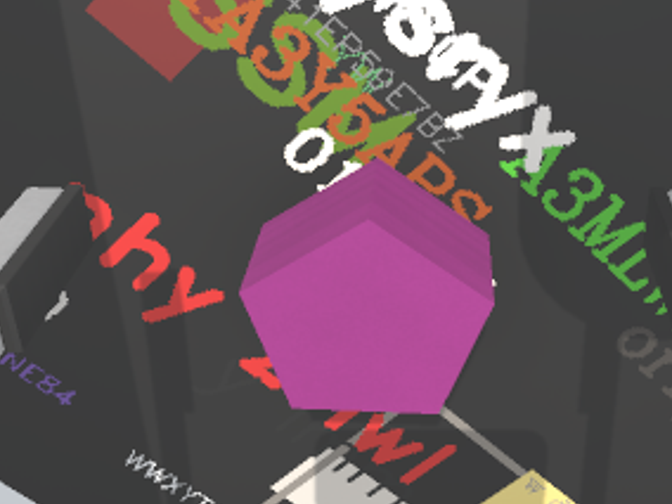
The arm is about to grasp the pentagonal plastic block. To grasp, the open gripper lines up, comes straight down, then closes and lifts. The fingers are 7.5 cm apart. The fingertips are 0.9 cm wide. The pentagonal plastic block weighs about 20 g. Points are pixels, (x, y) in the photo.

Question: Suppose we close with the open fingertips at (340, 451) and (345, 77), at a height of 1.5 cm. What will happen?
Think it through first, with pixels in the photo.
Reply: Way in: clear.
The fingers overlap it by 0.5 cm from their tips.
Width at the pads: 3.7 cm
Once gripped, the pads press on it about 20° from head-on.
Weight: about 20 g
Center of mass: (371, 293), 0.4 cm horizontally from the middle of where it's gripped
The pads can hold that.
Answer: It's held firmly, and lifts cleanly.
